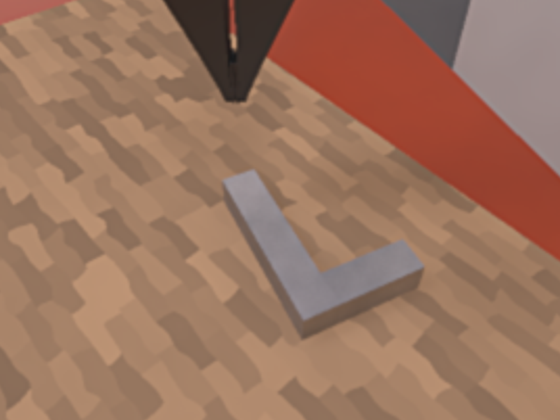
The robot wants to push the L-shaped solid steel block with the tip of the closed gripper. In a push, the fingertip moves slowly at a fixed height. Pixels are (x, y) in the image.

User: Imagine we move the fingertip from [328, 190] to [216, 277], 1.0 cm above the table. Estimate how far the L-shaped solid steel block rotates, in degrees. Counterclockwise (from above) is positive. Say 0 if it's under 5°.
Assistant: 54
